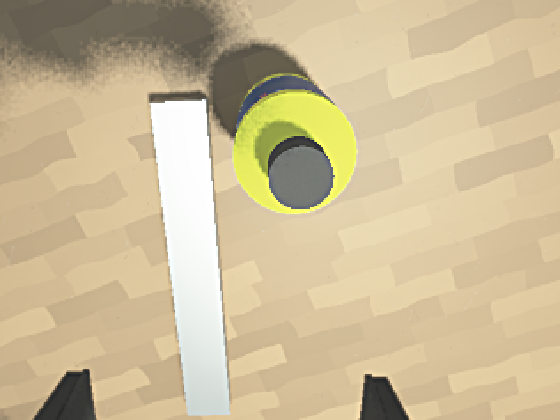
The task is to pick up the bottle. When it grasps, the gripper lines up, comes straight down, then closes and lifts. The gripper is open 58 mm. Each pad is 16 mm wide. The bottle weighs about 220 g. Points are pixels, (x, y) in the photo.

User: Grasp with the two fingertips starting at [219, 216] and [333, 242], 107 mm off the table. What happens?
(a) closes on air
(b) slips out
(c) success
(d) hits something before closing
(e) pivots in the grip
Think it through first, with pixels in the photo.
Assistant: Way in: clear.
Between the pads: nothing. They close 9 mm to the side of it.
Answer: a
